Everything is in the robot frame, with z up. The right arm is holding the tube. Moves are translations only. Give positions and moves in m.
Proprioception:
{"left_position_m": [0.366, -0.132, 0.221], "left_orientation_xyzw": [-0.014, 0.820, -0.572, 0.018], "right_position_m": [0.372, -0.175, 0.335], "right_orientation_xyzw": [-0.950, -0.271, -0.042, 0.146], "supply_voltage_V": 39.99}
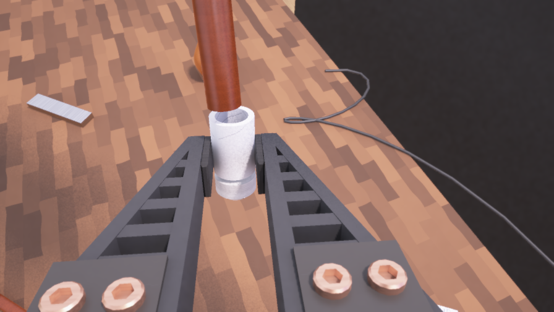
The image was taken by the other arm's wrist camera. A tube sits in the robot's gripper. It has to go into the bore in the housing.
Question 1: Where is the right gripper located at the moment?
[0.372, -0.175, 0.335]
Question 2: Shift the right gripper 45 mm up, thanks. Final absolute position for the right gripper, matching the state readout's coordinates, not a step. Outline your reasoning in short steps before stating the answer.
Now at [0.372, -0.175, 0.335]
Move by [0.000, 0.000, 0.045]
x: 0.372 + 0.000 = 0.372
y: -0.175 + 0.000 = -0.175
z: 0.335 + 0.045 = 0.380
=> [0.372, -0.175, 0.380]
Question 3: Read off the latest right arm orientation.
[-0.950, -0.271, -0.042, 0.146]
